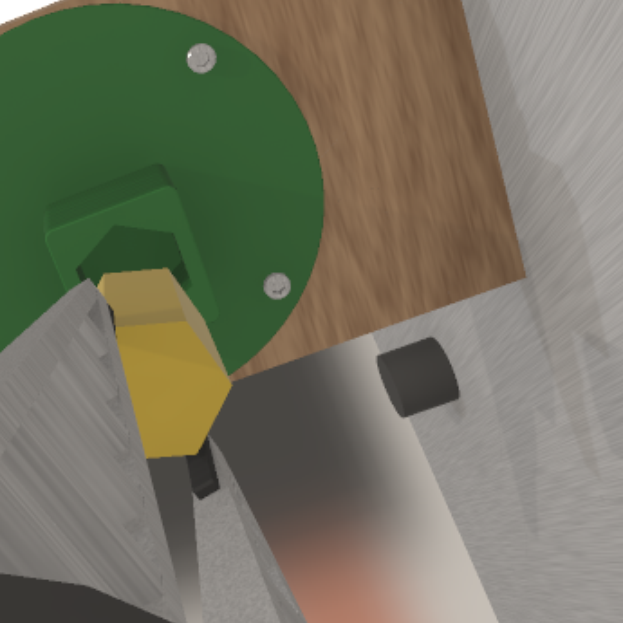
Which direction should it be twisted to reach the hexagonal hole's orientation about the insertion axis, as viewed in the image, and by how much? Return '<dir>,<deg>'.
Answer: clockwise,14
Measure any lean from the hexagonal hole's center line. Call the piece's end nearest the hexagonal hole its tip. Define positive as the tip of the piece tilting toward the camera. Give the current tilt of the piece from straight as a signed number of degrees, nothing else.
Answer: -10
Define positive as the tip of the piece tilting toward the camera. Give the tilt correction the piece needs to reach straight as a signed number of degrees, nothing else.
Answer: 10
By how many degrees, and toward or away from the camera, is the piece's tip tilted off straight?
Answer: 10 degrees, away from the camera.
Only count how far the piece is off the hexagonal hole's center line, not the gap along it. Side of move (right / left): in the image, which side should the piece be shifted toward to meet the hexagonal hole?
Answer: Right
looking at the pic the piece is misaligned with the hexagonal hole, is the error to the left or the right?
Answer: to the left
